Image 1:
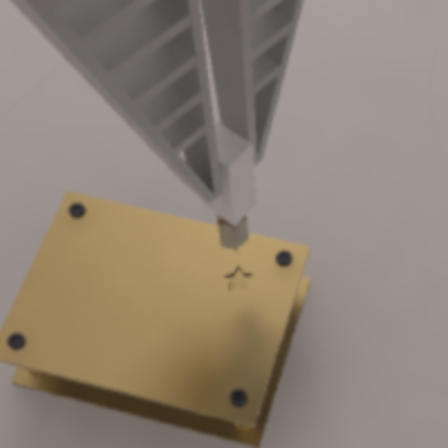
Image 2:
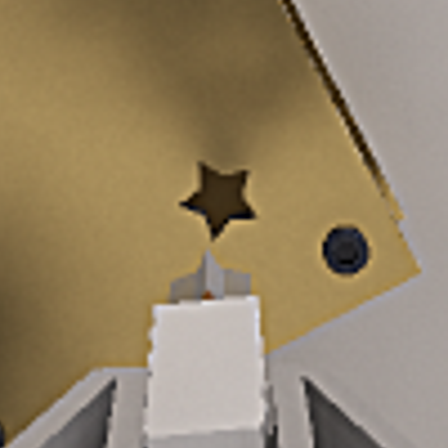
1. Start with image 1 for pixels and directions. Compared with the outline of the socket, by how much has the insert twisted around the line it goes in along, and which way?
Clockwise, 22.3°.
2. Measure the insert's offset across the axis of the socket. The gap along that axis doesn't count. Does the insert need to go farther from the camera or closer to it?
Farther from the camera, by 1.2 mm.
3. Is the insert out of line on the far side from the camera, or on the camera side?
On the camera side, 1.2 mm.
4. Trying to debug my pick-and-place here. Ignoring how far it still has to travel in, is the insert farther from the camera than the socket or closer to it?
Closer
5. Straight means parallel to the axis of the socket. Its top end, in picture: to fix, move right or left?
left
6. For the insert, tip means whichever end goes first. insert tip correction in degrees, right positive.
1.8
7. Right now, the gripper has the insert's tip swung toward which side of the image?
Left
